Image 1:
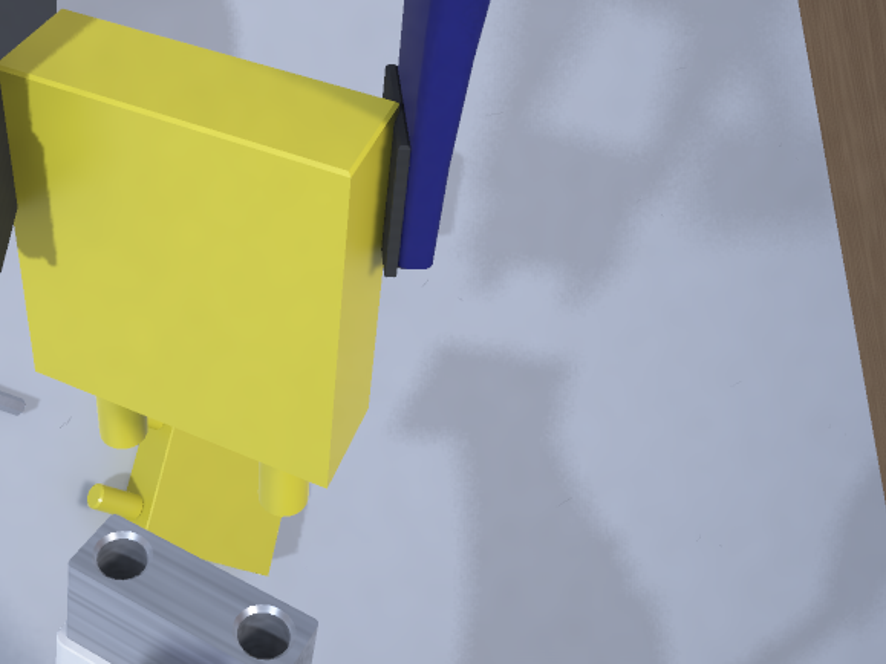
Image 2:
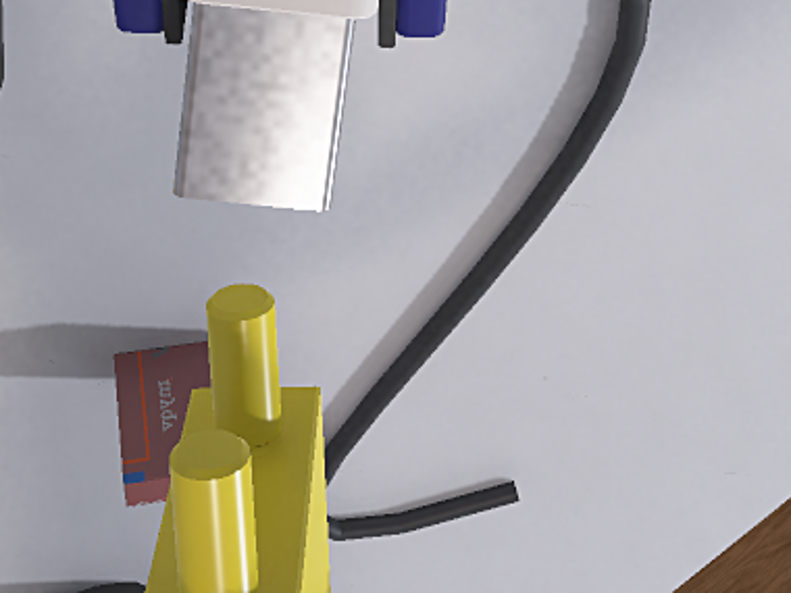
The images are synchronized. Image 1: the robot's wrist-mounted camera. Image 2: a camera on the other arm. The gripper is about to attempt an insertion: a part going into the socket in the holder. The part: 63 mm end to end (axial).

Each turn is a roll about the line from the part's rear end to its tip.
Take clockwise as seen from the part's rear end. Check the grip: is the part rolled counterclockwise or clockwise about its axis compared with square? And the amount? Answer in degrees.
26° clockwise
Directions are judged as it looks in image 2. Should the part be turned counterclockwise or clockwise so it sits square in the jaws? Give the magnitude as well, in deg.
26° clockwise
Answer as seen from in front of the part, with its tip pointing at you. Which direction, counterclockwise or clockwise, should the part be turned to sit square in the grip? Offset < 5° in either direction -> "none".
clockwise
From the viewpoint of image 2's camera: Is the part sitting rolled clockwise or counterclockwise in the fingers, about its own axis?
counterclockwise
